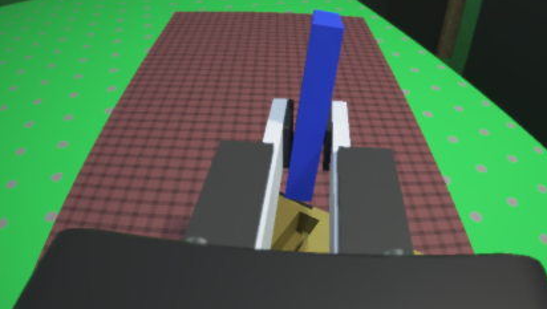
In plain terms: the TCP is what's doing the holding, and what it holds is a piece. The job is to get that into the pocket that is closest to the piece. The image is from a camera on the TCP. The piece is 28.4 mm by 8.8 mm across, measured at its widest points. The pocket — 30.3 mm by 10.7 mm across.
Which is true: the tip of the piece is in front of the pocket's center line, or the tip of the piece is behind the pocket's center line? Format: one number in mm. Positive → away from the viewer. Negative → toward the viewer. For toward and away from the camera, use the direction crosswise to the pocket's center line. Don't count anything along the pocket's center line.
-5.2
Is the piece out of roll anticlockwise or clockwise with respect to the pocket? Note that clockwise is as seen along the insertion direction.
Anticlockwise
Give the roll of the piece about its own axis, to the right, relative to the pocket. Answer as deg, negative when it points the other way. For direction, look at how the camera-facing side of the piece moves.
+25
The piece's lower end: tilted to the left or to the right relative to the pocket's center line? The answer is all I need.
Left
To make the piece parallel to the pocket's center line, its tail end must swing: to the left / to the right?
Left
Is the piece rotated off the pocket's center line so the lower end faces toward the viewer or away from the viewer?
Toward
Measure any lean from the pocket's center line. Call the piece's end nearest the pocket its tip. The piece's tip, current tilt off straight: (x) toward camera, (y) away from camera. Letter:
x
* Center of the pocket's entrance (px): (293, 237)
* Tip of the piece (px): (299, 178)
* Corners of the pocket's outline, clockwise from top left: (299, 211), (319, 220), (285, 267), (263, 255)
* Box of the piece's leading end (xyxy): [284, 157, 312, 202]
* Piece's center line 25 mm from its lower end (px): (311, 113)
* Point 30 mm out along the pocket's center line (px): (297, 189)
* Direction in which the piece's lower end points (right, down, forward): [-0.14, 0.90, 0.42]
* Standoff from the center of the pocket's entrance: 41.3 mm
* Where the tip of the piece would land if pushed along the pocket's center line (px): (293, 247)
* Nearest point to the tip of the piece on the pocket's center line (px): (299, 168)
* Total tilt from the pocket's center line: 12 deg
